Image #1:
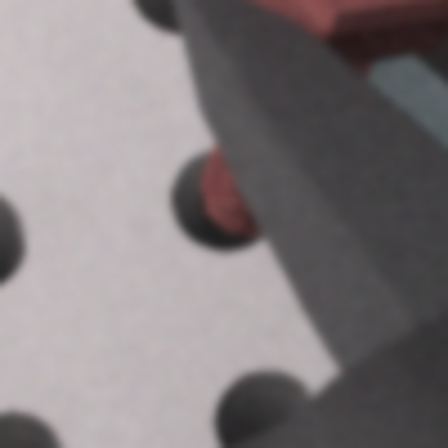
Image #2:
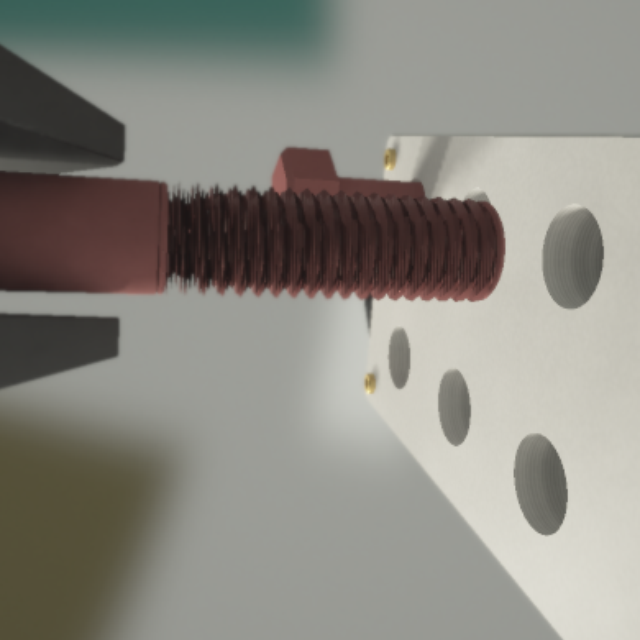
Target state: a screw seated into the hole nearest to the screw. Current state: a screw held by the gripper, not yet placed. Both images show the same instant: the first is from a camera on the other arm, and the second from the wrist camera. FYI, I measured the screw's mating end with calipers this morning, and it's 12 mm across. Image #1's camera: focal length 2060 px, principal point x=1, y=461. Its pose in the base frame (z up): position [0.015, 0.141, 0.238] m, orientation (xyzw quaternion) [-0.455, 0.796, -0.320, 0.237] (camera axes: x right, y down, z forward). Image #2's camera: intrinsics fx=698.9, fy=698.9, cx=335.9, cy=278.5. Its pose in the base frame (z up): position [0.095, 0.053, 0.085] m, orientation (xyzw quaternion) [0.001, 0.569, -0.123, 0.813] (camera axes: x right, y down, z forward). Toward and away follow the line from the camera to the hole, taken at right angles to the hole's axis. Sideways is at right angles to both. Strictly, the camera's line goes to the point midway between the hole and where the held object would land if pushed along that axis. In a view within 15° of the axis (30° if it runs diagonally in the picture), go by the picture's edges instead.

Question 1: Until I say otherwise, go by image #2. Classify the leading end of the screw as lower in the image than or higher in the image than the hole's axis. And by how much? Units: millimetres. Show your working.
Leading end at x=482, y=251, hole at x=570, y=256
Gap along the axis ≈ 14.0 mm
Pushed straight in, it lands at x=587, y=255
Its miss has a component of 2.2 px up in the image
Scale that way ≈ 8.11 px/mm
Offset = 2.2 / 8.11 = 0.3 mm
=> Higher, 0.3 mm
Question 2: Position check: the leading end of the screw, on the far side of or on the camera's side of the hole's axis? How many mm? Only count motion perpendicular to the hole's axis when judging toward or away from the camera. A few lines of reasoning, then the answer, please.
Image #2: leading end at x=482, y=251, hole at x=570, y=256
Image #1: leading end at x=252, y=188, hole at x=225, y=199
Let g be the gap along the axis, d the offset away from image #2's camera, and s the offset downward in image #2
s ≈ -0.3 mm
In image #2 it looks 9.7 mm out along the axis: 0.83 g + 0.55 d = 9.7
In image #1 it looks 2.5 mm across the axis (right is positive): -0.64 d - 0.77 s = 2.5
Solving: g = 14.0 mm, d = -3.5 mm
=> Camera's side, 3.5 mm
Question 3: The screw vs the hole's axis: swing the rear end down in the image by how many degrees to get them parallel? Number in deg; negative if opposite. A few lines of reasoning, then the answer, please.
Leading end at x=482, y=251
30 mm back along its center line: x=220, y=240
If it were straight, that would be at x=220, y=240
The difference has a component of 0.1 px down in the image
At about 9.58 px/mm, that's 0.1 / 9.58 = 0.0 mm
Its rear end leans asin(0.0 / 30) = 0° that way
=> 0
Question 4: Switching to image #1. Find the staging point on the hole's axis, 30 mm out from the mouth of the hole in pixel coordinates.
x=260, y=111
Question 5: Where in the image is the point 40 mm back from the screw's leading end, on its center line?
x=311, y=53
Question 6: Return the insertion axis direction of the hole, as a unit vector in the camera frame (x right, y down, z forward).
[-0.02, 0.19, 0.98]
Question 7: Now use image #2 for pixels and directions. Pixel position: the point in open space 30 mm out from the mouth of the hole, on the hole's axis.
x=341, y=247
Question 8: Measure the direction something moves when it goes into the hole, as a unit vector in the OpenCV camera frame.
[0.96, 0.03, 0.26]
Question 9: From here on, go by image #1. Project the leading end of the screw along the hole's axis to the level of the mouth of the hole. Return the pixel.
x=236, y=225
